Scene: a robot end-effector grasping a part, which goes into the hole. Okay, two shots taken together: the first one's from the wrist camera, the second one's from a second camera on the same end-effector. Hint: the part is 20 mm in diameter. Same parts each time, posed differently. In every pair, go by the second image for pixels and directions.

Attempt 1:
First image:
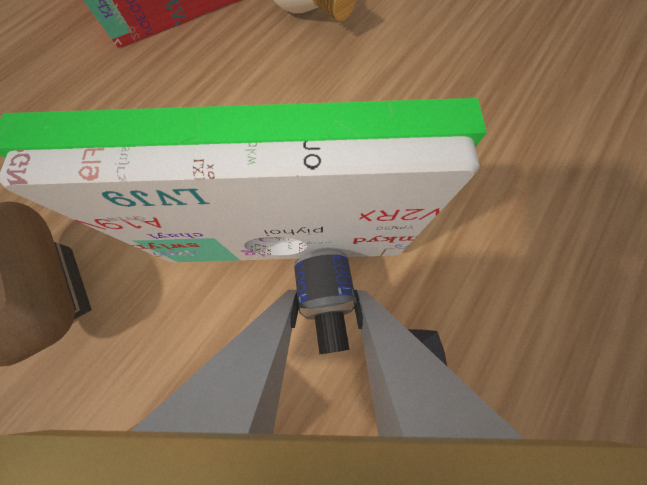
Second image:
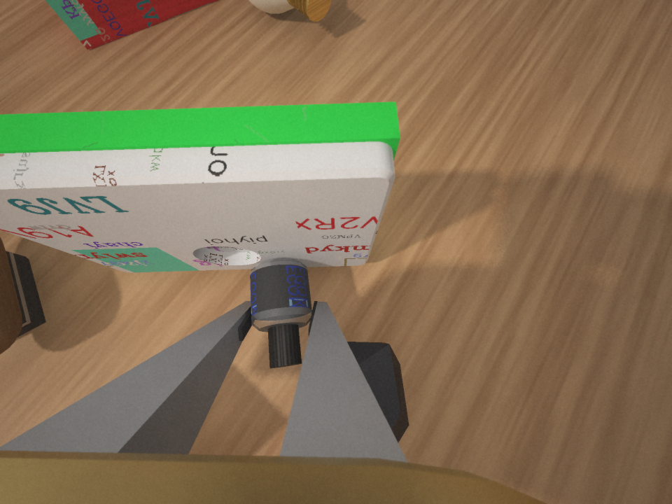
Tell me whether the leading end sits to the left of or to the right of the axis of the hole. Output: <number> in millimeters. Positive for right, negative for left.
16.9
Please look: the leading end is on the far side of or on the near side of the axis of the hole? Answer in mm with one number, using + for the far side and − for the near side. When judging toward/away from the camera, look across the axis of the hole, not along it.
4.4
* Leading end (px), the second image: (278, 266)
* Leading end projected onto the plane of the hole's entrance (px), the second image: (279, 263)

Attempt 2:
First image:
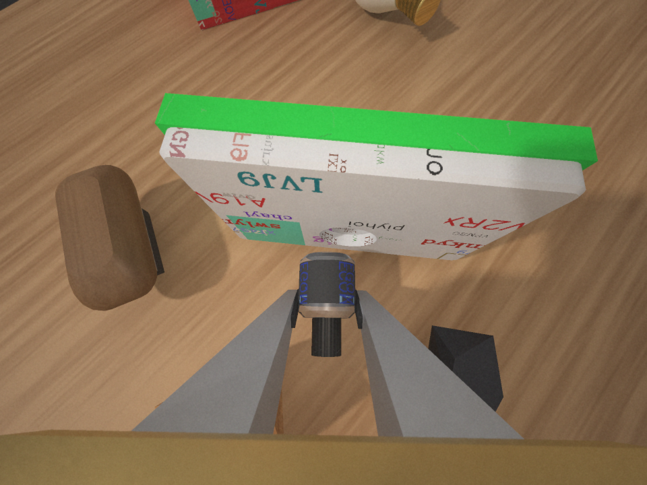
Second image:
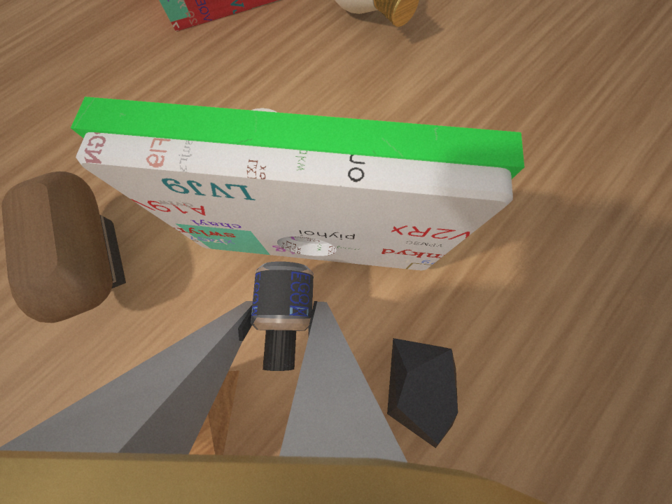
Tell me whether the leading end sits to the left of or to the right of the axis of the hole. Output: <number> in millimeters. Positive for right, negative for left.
-6.4
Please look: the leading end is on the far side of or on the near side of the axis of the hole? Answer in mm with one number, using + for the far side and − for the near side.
2.8
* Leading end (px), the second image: (285, 267)
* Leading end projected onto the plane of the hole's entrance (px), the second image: (288, 246)
